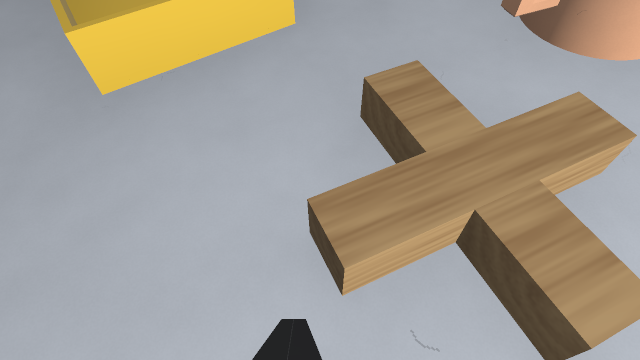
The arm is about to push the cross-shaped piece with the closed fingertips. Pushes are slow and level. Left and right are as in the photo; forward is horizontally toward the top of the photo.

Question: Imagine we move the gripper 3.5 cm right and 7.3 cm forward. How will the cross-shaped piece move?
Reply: It slides, and turns clockwise by about 30° (seen from above).
